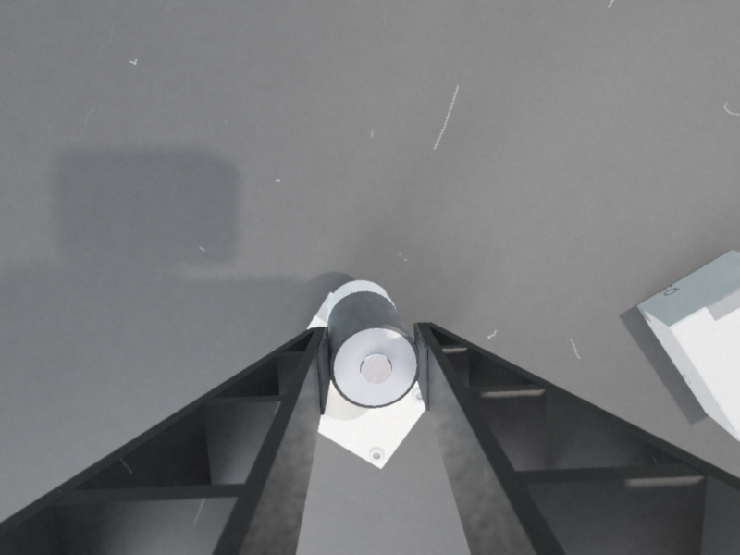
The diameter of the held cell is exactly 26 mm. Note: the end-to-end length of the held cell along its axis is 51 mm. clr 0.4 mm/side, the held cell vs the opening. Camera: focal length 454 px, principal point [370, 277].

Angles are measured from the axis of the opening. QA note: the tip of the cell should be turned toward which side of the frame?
Right
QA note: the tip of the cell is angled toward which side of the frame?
Left
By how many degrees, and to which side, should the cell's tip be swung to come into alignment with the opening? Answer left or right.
11 degrees, right
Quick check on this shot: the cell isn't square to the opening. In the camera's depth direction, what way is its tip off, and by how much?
Away from the camera, 4°
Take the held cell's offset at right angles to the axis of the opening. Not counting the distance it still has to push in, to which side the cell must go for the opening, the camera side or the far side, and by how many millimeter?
To the far side, 38.0 mm.
